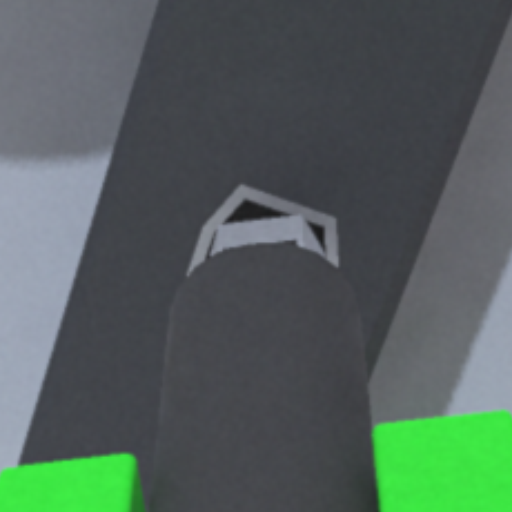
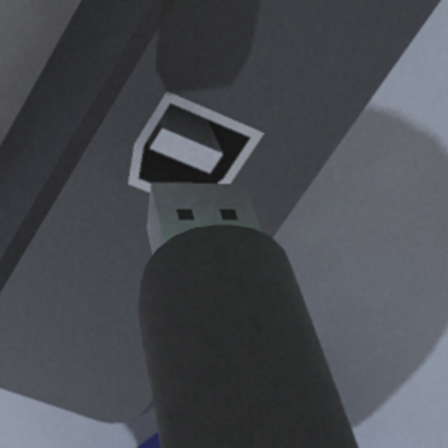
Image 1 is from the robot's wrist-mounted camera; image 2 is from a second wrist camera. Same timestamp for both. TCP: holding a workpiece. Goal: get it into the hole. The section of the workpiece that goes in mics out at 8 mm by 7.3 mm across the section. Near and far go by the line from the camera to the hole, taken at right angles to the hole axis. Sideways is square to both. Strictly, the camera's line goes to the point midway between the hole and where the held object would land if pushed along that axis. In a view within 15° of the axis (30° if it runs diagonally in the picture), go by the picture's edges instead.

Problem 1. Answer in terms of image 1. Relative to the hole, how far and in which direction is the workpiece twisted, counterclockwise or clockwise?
It's twisted 26° counterclockwise.
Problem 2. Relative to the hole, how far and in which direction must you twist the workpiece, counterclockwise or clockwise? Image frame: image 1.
Twist it 26° clockwise.
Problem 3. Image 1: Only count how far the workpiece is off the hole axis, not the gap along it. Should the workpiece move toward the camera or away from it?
away
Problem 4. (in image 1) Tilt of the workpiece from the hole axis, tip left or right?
Left
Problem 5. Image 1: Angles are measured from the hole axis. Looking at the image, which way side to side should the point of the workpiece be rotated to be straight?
Right
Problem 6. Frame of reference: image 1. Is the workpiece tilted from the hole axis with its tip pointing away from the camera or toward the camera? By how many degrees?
Toward, 1 degree
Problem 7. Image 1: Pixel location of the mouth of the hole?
(267, 262)
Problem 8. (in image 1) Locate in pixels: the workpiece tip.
(267, 270)
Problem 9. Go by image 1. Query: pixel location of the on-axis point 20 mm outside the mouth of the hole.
(240, 362)
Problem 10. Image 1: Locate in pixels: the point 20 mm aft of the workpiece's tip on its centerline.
(267, 393)
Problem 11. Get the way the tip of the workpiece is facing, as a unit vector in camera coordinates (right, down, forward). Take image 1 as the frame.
[0.00, -0.51, 0.86]
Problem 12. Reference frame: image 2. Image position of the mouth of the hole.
(188, 155)
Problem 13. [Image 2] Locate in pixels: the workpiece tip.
(193, 219)
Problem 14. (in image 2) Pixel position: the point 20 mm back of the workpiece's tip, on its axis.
(229, 352)
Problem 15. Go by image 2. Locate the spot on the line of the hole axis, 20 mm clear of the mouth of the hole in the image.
(239, 283)
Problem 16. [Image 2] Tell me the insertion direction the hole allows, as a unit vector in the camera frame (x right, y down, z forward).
[-0.08, -0.59, 0.80]
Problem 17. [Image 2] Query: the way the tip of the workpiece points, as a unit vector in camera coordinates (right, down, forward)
[0.00, -0.54, 0.84]
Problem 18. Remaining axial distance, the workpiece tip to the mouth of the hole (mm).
7.7 mm
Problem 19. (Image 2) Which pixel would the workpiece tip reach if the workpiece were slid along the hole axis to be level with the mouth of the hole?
(176, 174)
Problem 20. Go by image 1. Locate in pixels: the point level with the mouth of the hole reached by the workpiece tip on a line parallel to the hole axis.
(276, 235)
